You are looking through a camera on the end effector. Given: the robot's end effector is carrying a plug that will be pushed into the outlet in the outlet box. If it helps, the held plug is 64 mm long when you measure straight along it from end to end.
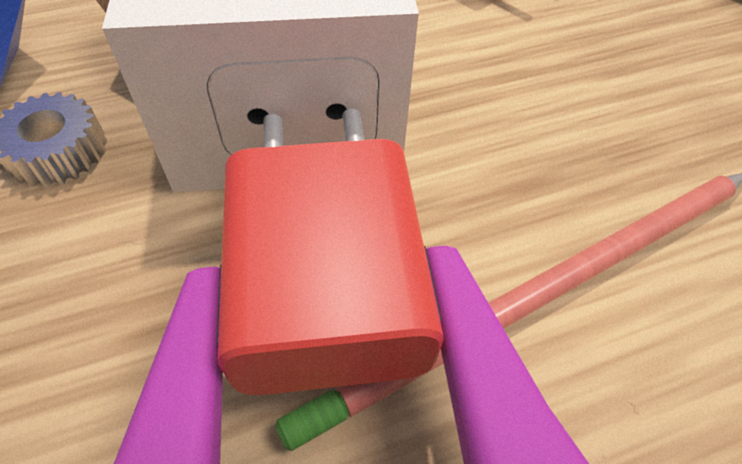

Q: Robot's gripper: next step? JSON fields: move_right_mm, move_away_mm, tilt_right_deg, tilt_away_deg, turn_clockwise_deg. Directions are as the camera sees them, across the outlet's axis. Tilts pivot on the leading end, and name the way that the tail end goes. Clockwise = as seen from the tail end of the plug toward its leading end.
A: {"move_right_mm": -3.5, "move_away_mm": 0.3, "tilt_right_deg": 0, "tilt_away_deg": 0, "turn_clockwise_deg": 0}

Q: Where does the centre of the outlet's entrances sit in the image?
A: (297, 114)

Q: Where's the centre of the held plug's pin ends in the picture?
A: (312, 116)

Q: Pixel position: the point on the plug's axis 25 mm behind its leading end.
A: (319, 196)

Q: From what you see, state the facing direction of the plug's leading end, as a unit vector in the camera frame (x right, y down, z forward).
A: [-0.12, -0.82, 0.57]

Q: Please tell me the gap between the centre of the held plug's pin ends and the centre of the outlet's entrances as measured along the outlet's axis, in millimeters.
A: 1.5

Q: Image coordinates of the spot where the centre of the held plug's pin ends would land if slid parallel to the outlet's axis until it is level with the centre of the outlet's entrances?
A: (311, 112)
